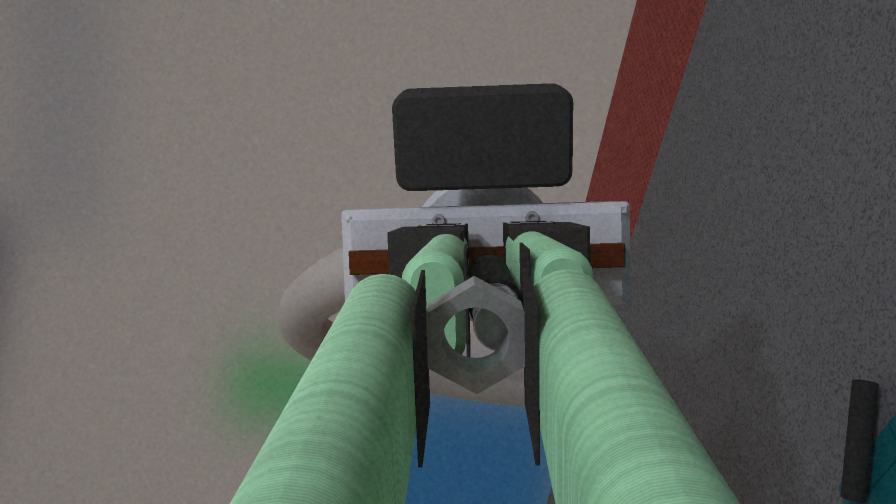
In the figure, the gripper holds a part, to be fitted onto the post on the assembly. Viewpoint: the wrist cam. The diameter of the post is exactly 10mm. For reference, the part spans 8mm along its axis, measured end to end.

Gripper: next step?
Swing the part's back end 4° up in the image, pivoting on its leading end. Shift the part 0.0045 m right. Then push it straight on.
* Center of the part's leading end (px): [475, 327]
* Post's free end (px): [500, 325]
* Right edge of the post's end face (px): [527, 325]
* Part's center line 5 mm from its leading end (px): [475, 334]
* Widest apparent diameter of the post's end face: 54 px
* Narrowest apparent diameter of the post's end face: 53 px
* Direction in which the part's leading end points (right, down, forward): [0.03, -0.15, 0.99]
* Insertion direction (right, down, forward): [0.03, -0.07, 1.00]
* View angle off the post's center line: 10°
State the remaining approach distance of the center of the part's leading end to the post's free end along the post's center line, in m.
Can't tell exactly from nearly end-on: roughly 0.0000 to 0.0050 m. A side view would help.
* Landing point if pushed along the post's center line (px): [475, 325]
